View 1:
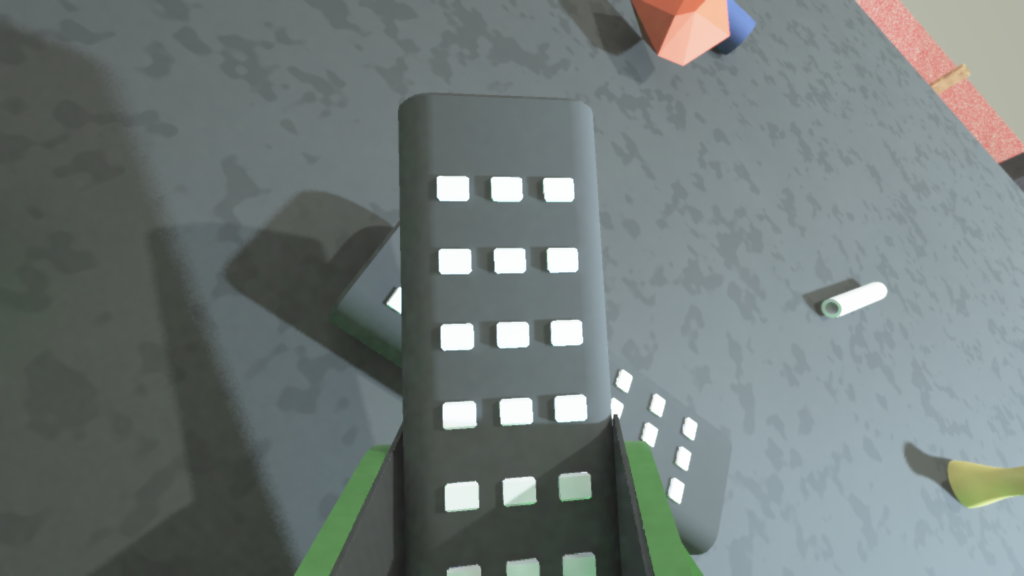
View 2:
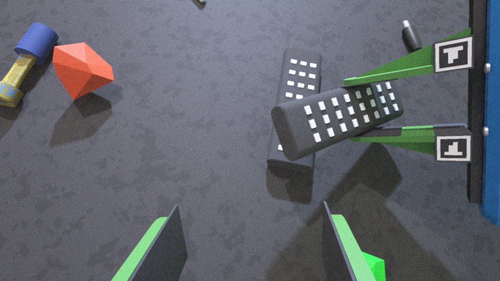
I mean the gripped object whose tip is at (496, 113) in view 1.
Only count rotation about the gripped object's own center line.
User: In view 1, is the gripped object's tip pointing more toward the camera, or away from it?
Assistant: Away
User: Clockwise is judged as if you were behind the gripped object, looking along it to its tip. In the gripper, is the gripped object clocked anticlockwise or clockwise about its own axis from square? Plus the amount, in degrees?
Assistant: Clockwise, 15°
